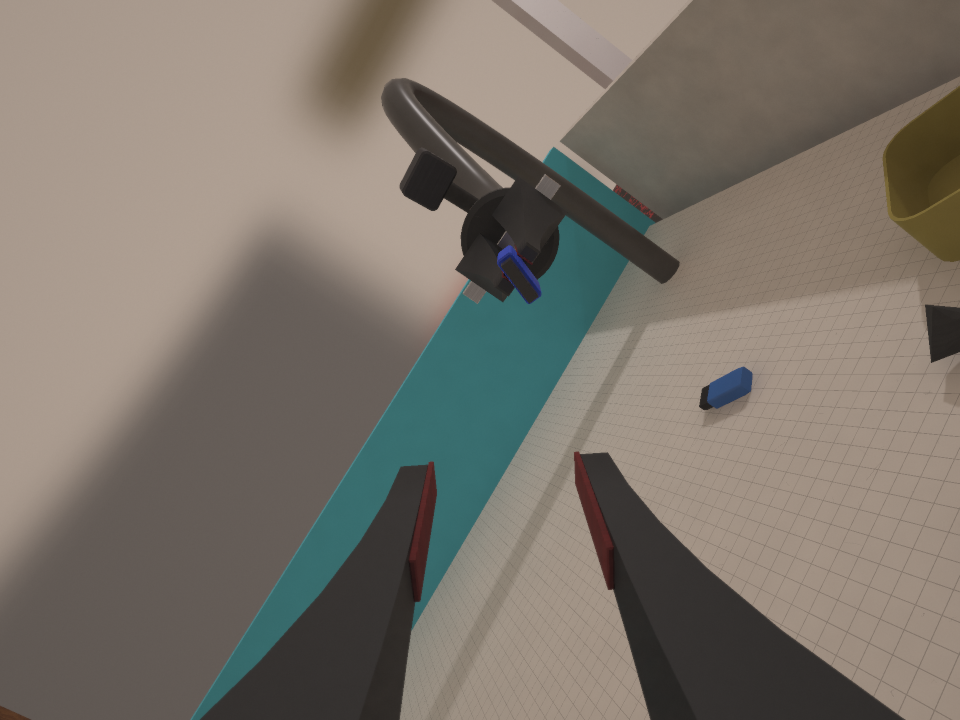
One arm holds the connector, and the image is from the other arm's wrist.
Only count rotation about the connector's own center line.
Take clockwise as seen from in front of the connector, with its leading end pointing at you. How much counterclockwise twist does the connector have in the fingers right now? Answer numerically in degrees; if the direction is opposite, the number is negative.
-18
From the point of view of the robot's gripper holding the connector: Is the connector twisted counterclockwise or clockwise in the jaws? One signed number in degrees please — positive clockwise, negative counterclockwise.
-18
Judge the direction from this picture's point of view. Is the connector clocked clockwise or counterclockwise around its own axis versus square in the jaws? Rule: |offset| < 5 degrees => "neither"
clockwise
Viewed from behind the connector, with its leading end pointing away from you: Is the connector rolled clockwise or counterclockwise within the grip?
counterclockwise
